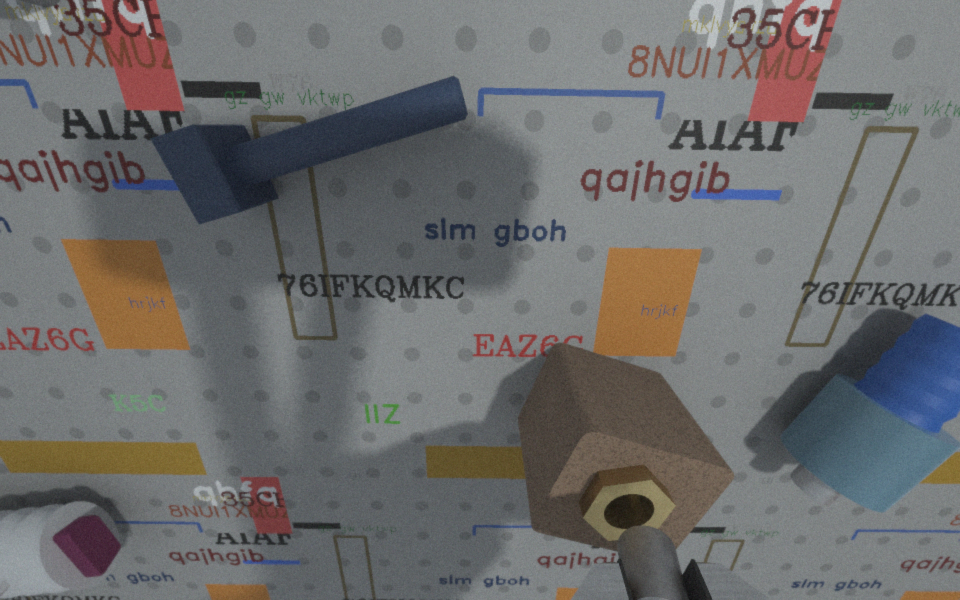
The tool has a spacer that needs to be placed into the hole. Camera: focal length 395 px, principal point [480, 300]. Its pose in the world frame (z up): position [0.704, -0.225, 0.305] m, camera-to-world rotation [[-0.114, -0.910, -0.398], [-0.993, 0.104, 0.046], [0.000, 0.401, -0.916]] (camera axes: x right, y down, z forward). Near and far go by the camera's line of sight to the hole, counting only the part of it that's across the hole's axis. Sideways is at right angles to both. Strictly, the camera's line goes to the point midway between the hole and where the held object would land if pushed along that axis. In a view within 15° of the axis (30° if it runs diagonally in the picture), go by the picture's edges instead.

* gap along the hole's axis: 10.1 mm
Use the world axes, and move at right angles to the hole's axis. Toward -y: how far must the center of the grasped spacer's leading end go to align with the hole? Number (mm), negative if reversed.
-0.1
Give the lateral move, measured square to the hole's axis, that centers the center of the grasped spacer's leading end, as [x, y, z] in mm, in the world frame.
[-1.5, 0.1, 0.0]
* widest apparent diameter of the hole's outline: 51 px
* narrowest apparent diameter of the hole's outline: 34 px
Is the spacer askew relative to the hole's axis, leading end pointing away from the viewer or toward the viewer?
away
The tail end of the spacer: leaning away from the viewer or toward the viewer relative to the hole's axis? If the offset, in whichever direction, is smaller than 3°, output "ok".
toward
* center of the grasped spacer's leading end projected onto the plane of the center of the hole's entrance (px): [629, 507]
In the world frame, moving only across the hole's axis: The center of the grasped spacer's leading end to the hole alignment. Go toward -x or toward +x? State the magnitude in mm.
-x, 1.5 mm
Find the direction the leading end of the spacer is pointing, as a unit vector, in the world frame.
[-0.21, -0.23, -0.95]
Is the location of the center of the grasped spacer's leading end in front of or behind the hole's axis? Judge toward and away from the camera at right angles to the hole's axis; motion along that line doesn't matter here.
in front
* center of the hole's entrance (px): [629, 511]
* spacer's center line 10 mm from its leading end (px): [653, 592]
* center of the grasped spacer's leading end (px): [646, 549]
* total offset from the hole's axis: 1.5 mm
